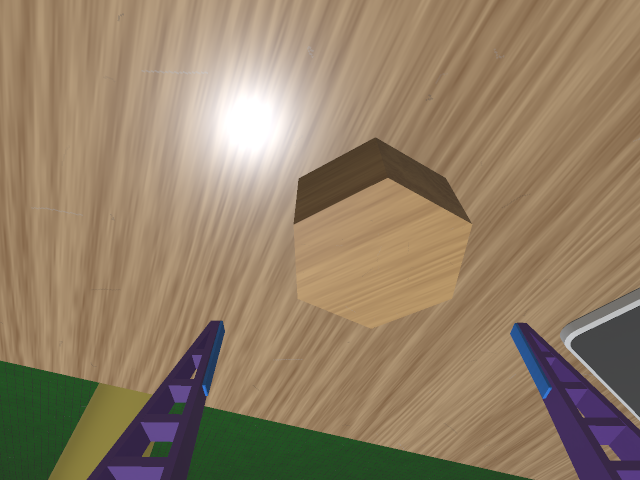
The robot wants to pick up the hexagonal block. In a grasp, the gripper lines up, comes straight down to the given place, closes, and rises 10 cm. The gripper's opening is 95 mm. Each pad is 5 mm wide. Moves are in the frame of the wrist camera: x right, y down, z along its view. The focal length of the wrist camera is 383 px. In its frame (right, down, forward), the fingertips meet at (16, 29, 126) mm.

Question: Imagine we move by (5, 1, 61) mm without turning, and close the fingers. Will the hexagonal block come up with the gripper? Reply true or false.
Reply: false

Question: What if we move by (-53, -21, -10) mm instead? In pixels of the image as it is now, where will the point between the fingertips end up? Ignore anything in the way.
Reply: (199, 264)
